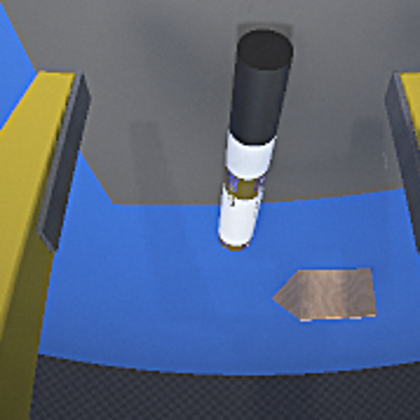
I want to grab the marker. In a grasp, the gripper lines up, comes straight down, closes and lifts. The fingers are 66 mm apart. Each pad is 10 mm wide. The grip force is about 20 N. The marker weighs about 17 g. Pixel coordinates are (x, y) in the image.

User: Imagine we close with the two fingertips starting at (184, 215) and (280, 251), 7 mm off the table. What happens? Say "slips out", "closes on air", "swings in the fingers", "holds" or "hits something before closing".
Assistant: slips out
